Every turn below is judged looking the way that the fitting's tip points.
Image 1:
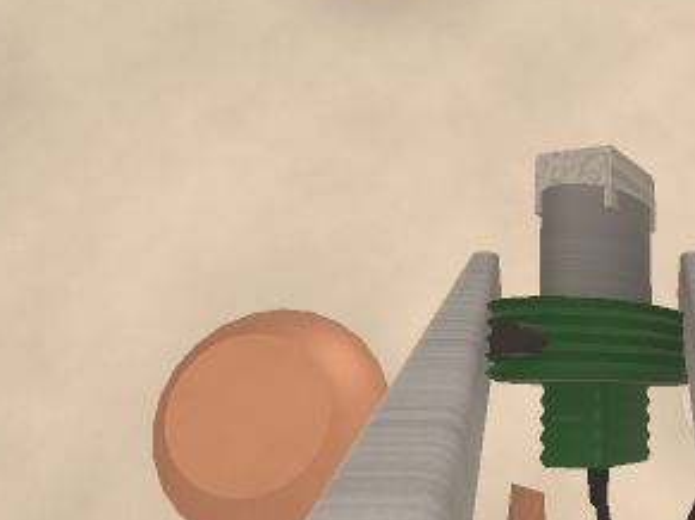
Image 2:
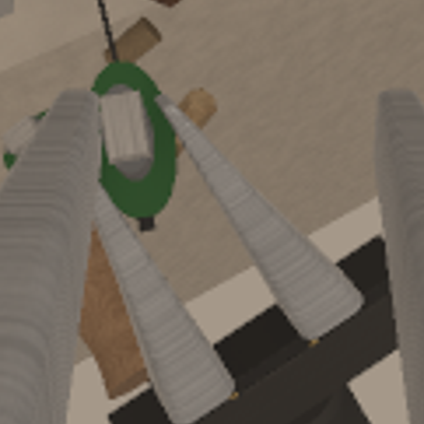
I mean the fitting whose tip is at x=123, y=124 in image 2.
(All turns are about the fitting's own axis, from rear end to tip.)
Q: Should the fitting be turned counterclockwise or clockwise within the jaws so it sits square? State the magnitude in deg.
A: 23° clockwise
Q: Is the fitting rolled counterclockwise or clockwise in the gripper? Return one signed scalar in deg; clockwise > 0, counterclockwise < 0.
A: -23
